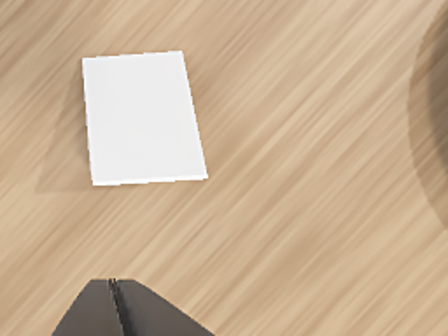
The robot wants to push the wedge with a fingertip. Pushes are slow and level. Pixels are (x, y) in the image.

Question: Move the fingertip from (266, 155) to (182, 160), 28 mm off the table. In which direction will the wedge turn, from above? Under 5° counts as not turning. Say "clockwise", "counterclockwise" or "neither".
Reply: clockwise
